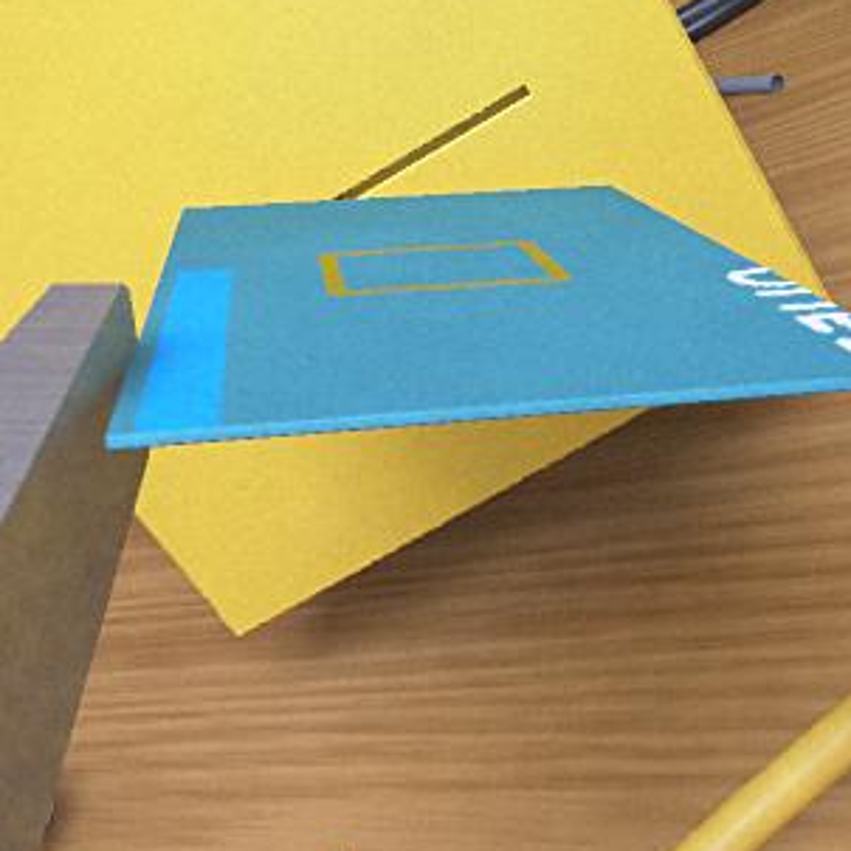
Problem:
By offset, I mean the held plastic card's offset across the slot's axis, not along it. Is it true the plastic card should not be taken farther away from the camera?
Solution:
No

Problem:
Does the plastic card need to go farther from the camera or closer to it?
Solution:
Farther from the camera, by 2.4 mm.

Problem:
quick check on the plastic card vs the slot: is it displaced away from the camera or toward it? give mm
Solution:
toward the camera, 2.4 mm

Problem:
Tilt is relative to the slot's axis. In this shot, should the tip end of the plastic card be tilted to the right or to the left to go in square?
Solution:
It should be tilted to the right.

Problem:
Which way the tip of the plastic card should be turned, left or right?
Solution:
It should be turned to the right.

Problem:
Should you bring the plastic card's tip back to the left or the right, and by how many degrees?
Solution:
The right, 5°

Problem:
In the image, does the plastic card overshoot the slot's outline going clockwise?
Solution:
Yes.

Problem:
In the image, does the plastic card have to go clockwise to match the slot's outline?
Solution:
No.

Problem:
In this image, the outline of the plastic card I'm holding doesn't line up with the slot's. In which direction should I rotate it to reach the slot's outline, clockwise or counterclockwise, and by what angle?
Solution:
Counterclockwise, 30°.

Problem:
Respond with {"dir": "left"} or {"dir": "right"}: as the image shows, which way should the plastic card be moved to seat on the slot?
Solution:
{"dir": "left"}

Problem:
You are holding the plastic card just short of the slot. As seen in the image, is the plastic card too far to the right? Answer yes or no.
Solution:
Yes

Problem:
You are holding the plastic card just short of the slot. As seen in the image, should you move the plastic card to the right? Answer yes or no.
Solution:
No

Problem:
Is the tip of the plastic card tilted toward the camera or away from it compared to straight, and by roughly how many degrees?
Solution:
Away from the camera, 11°
